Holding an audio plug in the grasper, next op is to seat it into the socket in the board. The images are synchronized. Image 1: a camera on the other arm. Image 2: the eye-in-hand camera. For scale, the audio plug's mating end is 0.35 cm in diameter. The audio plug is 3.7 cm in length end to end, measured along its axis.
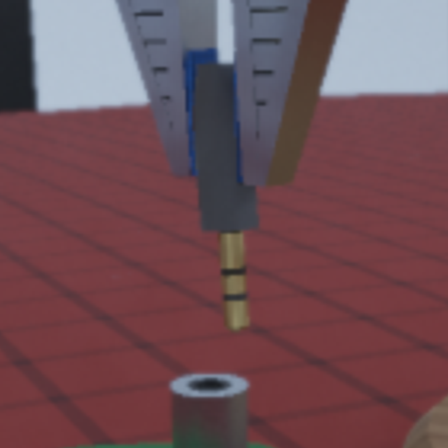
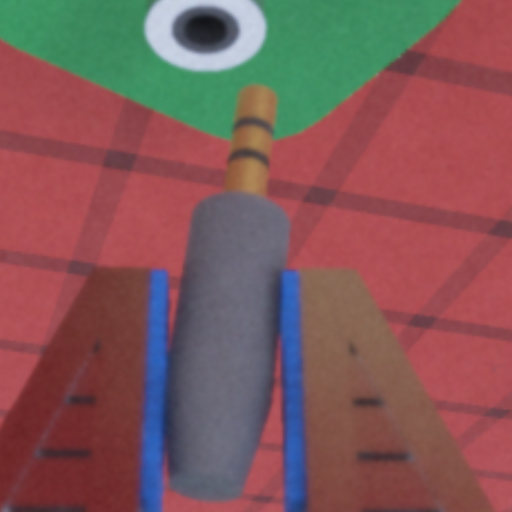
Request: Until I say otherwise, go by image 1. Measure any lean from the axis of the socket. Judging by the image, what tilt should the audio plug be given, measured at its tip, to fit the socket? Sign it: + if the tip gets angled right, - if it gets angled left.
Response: -3°
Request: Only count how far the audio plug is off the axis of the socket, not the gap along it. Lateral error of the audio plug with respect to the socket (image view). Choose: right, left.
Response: Right
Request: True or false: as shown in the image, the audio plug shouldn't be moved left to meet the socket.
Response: False
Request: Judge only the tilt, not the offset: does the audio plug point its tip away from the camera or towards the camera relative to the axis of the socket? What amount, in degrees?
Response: towards, 6°
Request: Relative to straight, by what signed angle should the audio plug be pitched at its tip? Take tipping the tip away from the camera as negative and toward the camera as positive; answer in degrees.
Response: -6°
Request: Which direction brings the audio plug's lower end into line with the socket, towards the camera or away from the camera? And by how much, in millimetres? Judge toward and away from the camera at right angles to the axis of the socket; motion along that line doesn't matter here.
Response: away, 3 mm
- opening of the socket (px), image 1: (209, 385)
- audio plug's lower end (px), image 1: (237, 329)
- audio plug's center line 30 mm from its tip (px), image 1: (220, 113)
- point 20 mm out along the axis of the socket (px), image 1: (206, 248)
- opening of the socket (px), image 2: (205, 30)
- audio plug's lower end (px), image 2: (257, 94)
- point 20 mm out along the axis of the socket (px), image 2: (202, 205)
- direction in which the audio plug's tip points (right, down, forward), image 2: [0.13, -0.81, 0.57]
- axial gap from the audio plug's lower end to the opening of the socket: 9 mm
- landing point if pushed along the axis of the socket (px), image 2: (256, 19)
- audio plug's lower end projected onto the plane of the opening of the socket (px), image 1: (237, 390)
